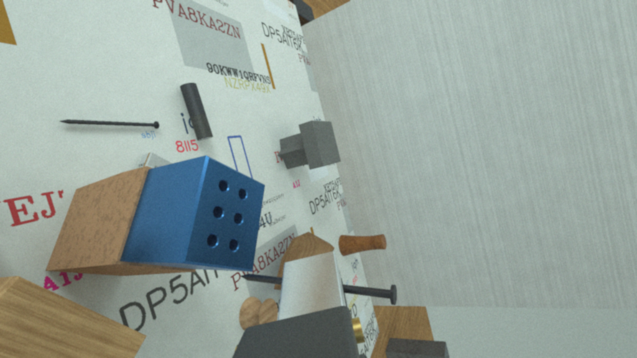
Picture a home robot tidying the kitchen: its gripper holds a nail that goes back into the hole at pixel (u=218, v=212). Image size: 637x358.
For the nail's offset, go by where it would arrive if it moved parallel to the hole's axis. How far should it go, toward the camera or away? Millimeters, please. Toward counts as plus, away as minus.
+8 mm
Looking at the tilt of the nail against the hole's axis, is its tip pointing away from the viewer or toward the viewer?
Toward
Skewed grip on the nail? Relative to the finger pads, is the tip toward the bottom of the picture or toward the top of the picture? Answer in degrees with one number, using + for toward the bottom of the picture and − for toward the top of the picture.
0
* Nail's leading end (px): [240, 276]
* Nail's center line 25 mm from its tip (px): [293, 282]
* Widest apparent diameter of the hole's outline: 12 px
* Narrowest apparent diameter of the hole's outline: 10 px
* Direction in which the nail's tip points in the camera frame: [-0.90, 0.06, 0.44]
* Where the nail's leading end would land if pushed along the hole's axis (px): [228, 275]
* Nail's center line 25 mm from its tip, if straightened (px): [290, 279]
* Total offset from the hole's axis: 27 mm
